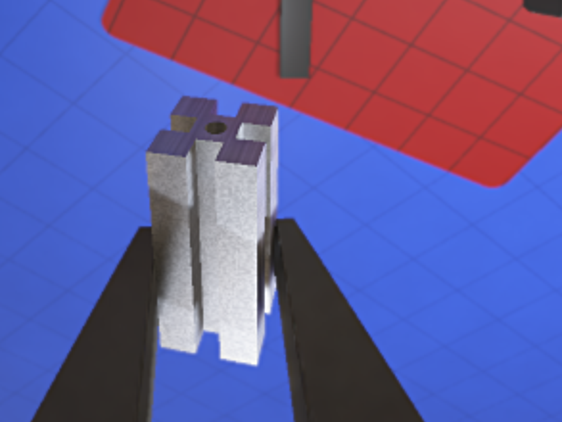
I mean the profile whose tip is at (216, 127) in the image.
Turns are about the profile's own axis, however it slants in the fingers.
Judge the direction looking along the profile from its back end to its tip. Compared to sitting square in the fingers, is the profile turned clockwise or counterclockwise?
counterclockwise
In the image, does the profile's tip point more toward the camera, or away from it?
toward
